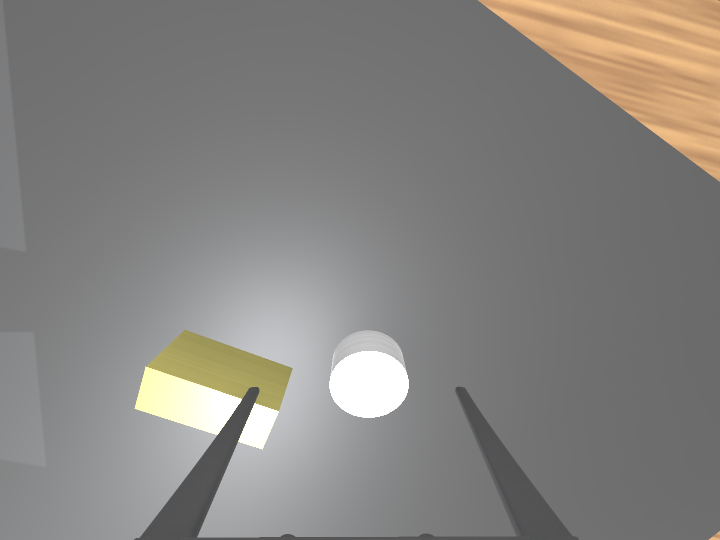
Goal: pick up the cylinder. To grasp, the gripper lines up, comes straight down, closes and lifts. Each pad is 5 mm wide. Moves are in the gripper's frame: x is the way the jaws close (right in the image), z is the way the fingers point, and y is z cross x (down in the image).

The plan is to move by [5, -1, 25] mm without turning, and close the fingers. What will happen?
It's held firmly, and lifts cleanly.
